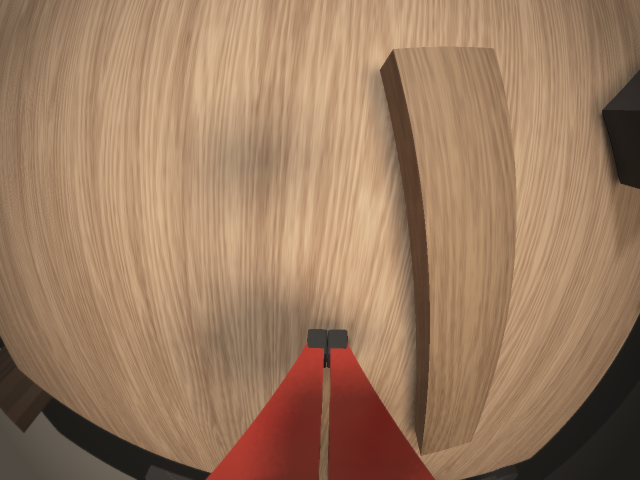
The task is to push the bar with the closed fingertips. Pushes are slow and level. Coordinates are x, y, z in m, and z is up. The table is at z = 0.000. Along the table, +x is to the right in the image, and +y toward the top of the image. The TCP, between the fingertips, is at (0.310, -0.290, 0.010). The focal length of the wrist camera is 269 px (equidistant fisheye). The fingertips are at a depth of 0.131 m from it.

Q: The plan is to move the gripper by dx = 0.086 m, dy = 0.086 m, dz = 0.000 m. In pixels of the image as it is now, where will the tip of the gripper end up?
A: (512, 174)

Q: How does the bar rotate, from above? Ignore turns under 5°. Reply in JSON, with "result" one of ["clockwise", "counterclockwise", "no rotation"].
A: {"result": "clockwise"}

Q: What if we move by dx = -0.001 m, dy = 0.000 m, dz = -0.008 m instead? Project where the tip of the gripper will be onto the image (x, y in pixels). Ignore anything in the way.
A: (326, 327)

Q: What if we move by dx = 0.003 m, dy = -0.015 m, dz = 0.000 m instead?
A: (333, 358)
